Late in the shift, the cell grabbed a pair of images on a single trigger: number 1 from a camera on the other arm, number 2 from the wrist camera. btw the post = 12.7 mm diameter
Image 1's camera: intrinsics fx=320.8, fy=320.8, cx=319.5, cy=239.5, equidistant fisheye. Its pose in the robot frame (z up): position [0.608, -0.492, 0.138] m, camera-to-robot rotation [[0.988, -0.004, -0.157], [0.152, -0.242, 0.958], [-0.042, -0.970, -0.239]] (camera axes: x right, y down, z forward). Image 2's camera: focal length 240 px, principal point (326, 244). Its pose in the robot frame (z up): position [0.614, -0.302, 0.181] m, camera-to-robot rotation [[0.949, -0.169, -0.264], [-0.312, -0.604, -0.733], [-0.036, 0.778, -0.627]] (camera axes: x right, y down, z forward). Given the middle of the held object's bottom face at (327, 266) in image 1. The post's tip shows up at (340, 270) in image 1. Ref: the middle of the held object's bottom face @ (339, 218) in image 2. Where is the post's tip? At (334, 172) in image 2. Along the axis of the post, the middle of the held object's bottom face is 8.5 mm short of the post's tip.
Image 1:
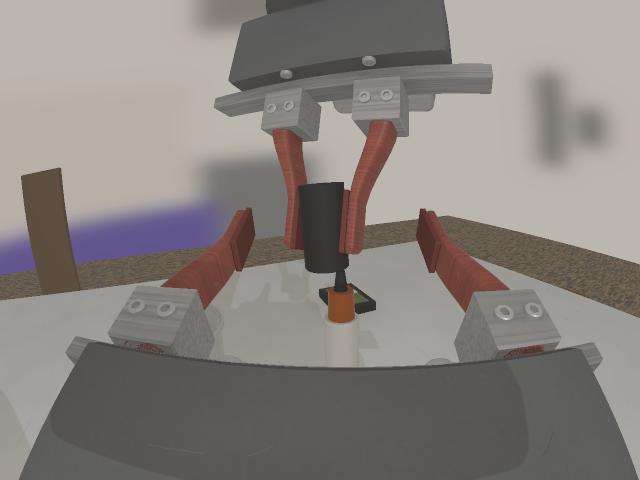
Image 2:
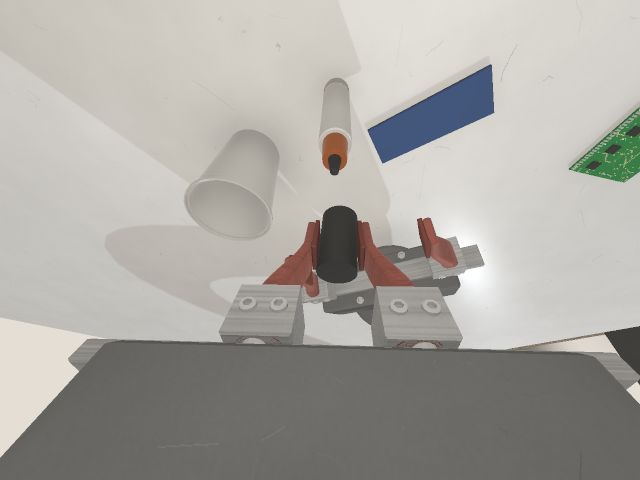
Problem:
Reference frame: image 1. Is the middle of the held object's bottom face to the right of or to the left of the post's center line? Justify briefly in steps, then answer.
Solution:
Leading end at (327, 266), post at (340, 270)
Gap along the axis ≈ 8.5 mm
Pushed straight on, it lands at (328, 287)
Its miss has a component of 12.9 px left
Scale that way ≈ 2.44 px/mm
Offset = 12.9 / 2.44 = 5.3 mm
=> left
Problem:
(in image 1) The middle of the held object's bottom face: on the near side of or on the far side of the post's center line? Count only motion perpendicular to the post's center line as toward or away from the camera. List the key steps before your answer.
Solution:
Image 1: leading end at (327, 266), post at (340, 270)
Image 2: leading end at (339, 218), post at (334, 172)
Let g be the gap along the axis, d the offset away from image 1's camera, and s the offset to the right in image 1
s ≈ -5.3 mm
In image 1 it looks 1.7 mm out along the axis: 0.94 g + 0.33 d + 0.01 s = 1.7
In image 2 it looks 20.9 mm out along the axis: 0.56 g - 0.75 d - 0.35 s = 20.9
Solving: g = 8.5 mm, d = -19.0 mm
=> near side
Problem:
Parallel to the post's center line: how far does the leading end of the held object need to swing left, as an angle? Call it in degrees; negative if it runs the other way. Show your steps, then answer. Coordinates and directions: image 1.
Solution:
Leading end at (327, 266)
30 mm back along its center line: (321, 185)
If it were straight, that would be at (324, 185)
The difference has a component of 3.1 px left
At about 2.82 px/mm, that's 3.1 / 2.82 = 1.1 mm
Its back end leans asin(1.1 / 30) = 2° that way, so its leading end points right
=> +2
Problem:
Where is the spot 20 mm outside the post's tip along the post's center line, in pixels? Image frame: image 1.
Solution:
(339, 226)
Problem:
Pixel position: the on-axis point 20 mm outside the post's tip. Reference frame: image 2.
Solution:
(333, 202)
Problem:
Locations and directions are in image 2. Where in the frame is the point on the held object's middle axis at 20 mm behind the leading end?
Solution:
(338, 251)
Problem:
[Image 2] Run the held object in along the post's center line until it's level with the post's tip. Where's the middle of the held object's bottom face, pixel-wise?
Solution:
(339, 205)
